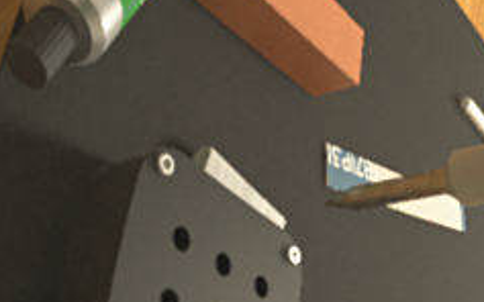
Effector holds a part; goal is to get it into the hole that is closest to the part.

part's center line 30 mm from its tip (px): (472, 176)
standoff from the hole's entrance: 36.9 mm
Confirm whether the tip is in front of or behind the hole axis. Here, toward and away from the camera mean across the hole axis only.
behind
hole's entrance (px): (181, 238)
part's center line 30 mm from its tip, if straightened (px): (472, 176)
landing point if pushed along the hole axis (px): (189, 230)
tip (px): (325, 204)
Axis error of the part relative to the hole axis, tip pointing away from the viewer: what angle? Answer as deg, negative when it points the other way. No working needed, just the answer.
0
